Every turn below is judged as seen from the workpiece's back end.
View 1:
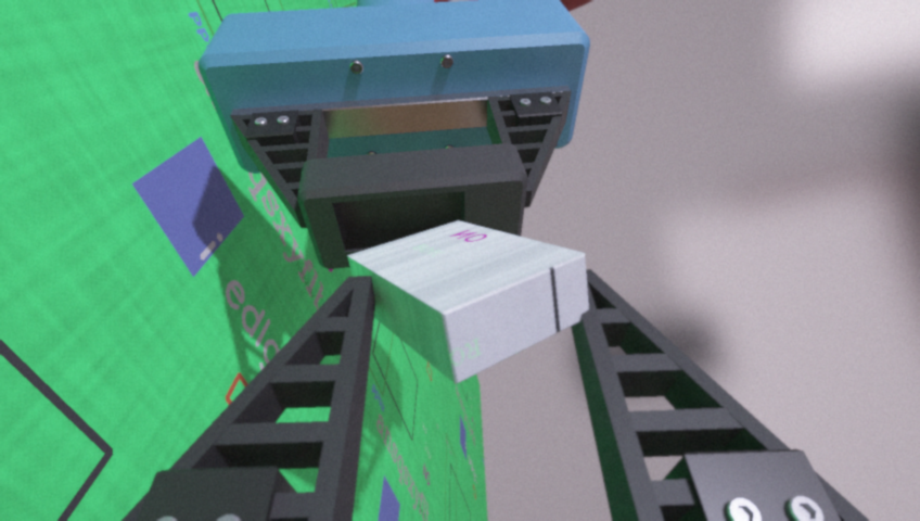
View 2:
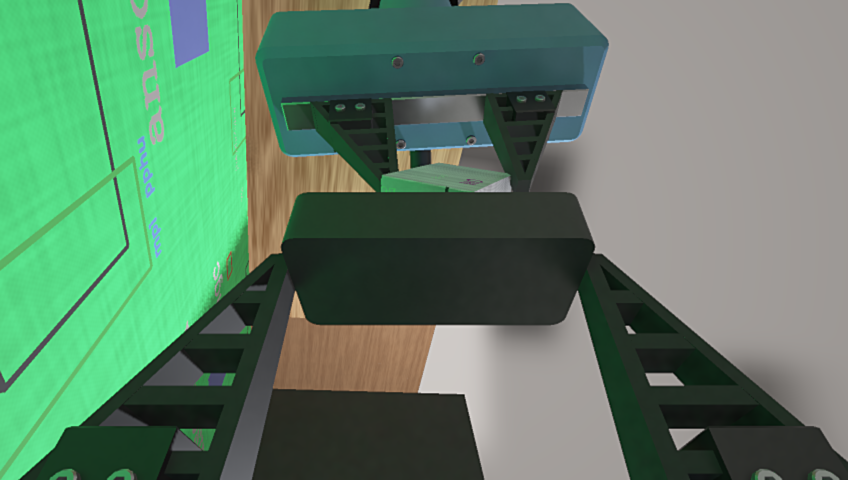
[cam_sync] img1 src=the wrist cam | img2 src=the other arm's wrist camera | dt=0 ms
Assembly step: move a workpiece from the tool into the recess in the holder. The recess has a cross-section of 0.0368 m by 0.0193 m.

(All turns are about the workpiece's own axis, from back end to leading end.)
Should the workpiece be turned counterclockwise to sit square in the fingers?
no
